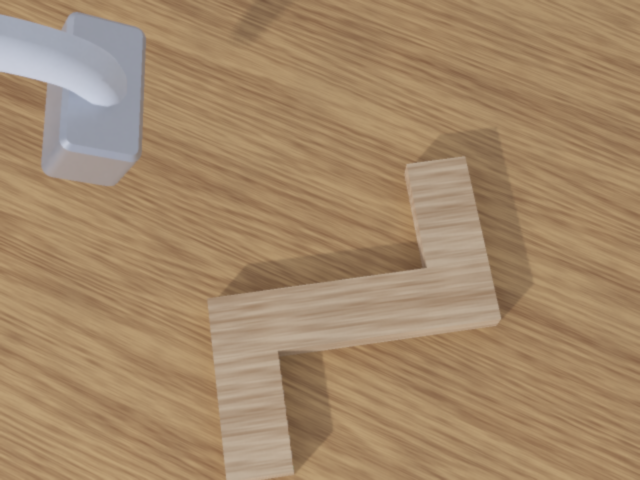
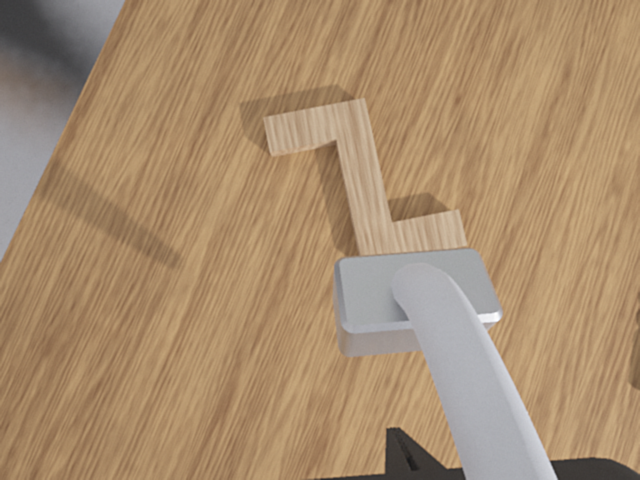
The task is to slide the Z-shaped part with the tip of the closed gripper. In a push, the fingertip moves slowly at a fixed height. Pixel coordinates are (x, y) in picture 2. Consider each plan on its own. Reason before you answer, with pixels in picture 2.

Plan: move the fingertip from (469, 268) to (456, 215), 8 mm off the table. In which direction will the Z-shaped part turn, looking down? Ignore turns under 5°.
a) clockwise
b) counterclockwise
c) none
Center of mass: (362, 182)
Looking along the push, its line passes 68 mm right of the center of mass.
Pushing on the right turns it counterclockwise.
Answer: b

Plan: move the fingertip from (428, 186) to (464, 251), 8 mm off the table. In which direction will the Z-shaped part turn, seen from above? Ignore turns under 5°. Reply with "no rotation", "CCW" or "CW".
Center of mass: (362, 182)
Looking along the push, its line passes 45 mm left of the center of mass.
Pushing on the left turns it clockwise.
Answer: CW

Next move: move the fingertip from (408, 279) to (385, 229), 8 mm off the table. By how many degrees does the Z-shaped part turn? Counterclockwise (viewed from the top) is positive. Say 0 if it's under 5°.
Center of mass: (362, 182)
Looking along the push, its line passes 1 mm left of the center of mass.
That leaves almost no lever to turn it.
Answer: 0
